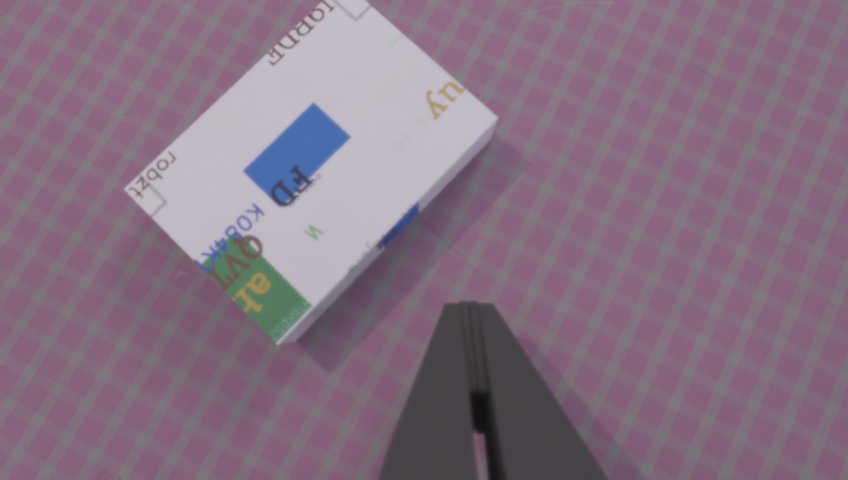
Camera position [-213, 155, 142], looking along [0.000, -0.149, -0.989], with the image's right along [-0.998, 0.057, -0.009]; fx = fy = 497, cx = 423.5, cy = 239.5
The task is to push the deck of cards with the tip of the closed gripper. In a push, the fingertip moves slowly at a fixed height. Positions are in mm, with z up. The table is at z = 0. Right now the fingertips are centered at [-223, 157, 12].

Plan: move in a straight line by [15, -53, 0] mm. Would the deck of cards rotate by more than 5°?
Yes.

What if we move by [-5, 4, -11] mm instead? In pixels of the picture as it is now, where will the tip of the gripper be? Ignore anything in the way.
[483, 333]
